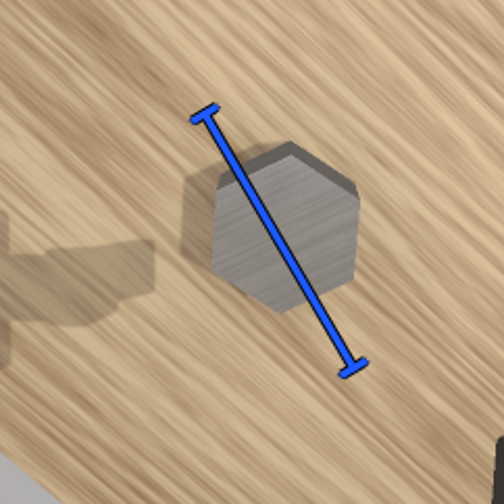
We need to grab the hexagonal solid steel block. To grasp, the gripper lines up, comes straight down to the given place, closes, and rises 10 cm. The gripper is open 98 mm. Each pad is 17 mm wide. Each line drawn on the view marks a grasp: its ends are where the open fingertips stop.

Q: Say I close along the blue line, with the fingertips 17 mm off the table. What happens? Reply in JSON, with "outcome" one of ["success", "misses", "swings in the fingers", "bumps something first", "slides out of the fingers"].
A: {"outcome": "success"}
